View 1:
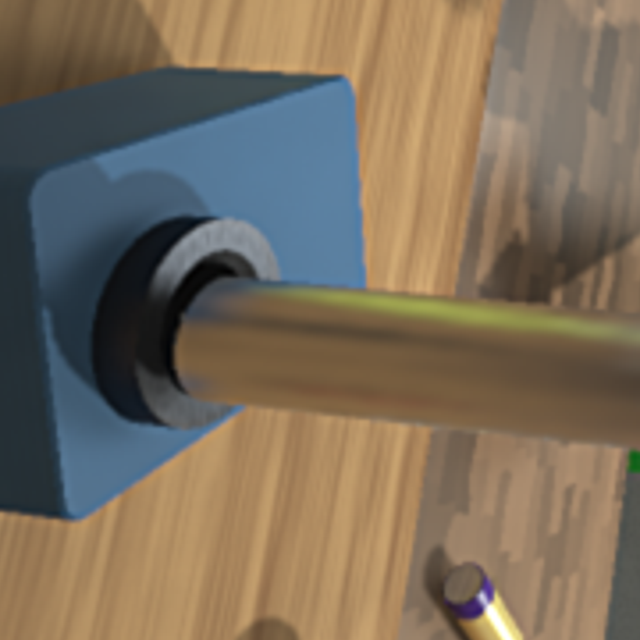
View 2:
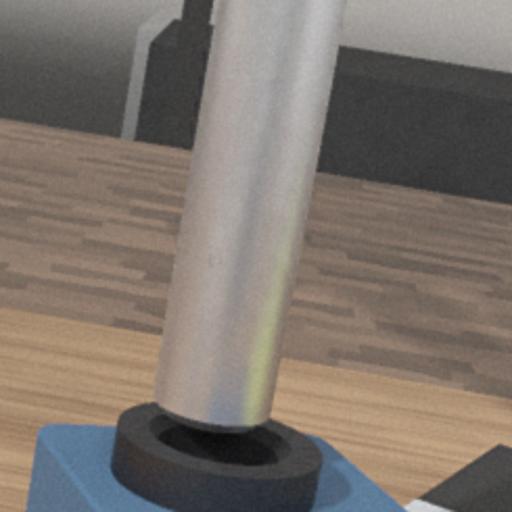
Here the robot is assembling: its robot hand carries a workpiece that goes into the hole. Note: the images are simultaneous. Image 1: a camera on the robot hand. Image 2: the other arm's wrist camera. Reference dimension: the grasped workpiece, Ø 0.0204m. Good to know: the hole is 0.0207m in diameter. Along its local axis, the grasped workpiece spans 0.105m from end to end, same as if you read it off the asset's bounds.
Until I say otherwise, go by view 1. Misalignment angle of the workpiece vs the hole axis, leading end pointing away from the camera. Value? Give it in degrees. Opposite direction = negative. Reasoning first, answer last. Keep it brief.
If it were straight, the workpiece would be seen about 53° from end-on
It's seen about 53° from end-on
Its rear end leans 53 - 53 = 0°
So: 0

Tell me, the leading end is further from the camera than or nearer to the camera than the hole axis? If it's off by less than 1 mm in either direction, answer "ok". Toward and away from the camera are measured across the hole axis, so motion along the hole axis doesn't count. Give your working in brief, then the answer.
View 1: leading end at [210, 337], hole at [214, 322]
View 2: leading end at [209, 415], hole at [219, 437]
Let g be the gap along the axis, d the offset away from view 1's camera, and s the offset downward in view 1
s ≈ 2.5 mm
In view 1 it looks -0.1 mm out along the axis: 0.8 g + 0.6 d = -0.1
In view 2 it looks 3.4 mm out along the axis: 0.95 g - 0.33 d + 0.01 s = 3.4
Solving: g = 2.4 mm, d = -3.4 mm
So: Nearer

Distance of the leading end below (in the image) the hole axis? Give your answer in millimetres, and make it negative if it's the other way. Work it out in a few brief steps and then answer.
Leading end at [210, 337], hole at [214, 322]
Gap along the axis ≈ 2.4 mm
Pushed straight in, it lands at [197, 336]
Its miss has a component of 15.5 px toward the bottom of the picture
Scale that way ≈ 6.21 px/mm
Offset = 15.5 / 6.21 = 2.5 mm
So: +2.5
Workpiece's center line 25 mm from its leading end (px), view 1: [347, 351]
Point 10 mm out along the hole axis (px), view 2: [229, 382]
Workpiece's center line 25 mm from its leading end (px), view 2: [233, 275]
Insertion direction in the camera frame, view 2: [-0.14, 0.97, 0.21]
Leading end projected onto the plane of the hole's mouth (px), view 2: [206, 428]

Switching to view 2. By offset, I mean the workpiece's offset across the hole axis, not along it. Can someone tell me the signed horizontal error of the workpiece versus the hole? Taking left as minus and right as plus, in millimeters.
-2.4 mm

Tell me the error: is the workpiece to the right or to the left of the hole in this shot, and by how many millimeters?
To the left, 2.4 millimeters
